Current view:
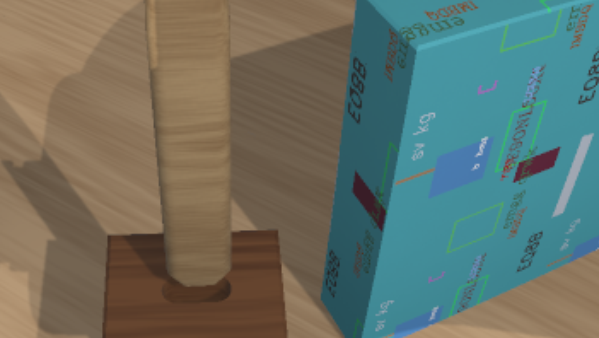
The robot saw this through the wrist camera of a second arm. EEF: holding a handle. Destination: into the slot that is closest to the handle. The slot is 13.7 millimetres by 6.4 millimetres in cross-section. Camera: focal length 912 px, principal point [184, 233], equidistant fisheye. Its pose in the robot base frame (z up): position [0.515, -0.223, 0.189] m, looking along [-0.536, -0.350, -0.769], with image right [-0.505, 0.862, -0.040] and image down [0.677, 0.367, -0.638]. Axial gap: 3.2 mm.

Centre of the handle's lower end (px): [199, 279]
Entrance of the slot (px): [196, 289]
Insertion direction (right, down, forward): [0.04, 0.64, 0.77]
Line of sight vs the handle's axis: 36.8°
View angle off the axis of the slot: 36.2°
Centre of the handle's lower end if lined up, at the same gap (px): [196, 279]
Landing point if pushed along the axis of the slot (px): [199, 289]

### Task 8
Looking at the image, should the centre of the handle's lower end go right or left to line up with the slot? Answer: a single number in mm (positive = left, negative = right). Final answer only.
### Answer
0.7

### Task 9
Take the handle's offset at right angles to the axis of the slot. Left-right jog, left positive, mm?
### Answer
0.7 mm

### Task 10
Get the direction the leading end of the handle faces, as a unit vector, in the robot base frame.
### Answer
[0.00, 0.00, -1.00]

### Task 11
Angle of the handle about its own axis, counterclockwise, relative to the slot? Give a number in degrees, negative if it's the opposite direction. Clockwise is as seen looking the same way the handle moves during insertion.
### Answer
1.7

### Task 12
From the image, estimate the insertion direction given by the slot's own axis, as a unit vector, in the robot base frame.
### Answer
[0.00, 0.00, -1.00]

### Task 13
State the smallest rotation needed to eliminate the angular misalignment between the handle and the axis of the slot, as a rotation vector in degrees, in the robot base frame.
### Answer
[0, 0, 0]
